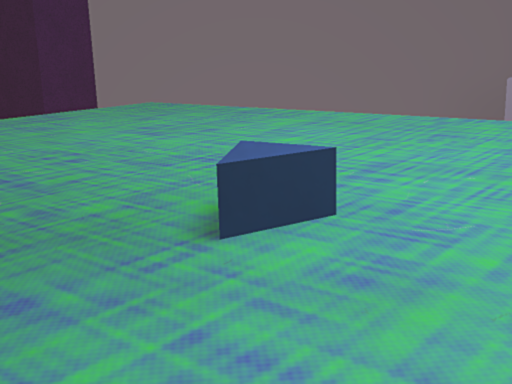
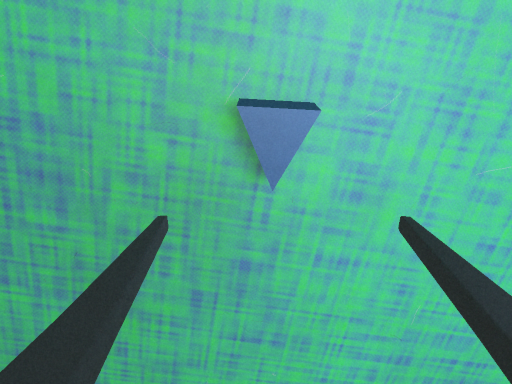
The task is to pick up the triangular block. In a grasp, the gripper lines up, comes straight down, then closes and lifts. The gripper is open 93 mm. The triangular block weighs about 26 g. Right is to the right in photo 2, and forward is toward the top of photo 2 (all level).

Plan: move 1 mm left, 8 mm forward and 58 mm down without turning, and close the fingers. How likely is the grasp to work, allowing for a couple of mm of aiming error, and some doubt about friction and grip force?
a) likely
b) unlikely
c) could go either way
b

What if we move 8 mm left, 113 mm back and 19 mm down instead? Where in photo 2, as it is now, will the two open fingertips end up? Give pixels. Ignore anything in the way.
[181, 377] and [341, 378]

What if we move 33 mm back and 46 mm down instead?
[193, 235] and [359, 235]

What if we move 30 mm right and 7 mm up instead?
[240, 231] and [484, 231]

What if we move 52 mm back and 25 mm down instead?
[189, 286] and [364, 286]
